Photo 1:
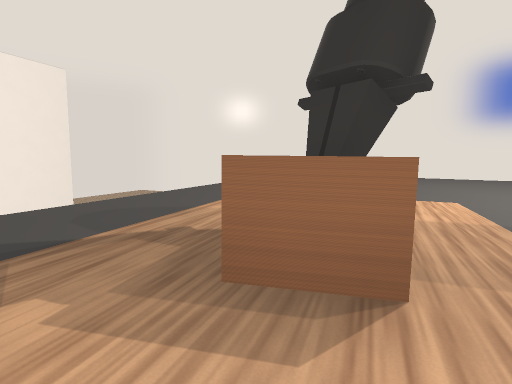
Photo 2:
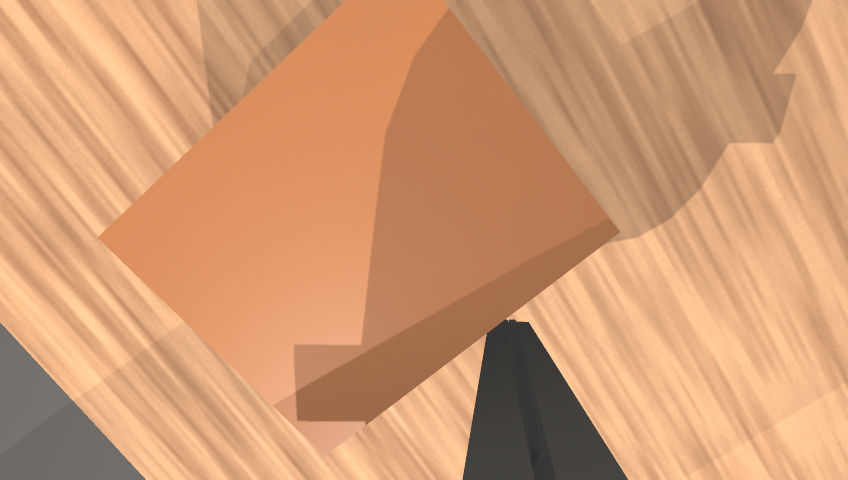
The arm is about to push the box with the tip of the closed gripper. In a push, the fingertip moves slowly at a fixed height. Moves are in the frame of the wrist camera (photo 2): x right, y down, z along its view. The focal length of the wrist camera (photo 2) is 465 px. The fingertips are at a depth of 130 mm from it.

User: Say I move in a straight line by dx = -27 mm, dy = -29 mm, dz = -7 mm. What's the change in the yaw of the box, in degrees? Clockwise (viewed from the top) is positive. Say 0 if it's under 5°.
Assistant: 0

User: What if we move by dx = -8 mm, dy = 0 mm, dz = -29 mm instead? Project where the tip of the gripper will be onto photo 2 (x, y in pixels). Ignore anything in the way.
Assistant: [489, 359]

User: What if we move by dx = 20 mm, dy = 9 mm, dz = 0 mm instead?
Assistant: [575, 367]
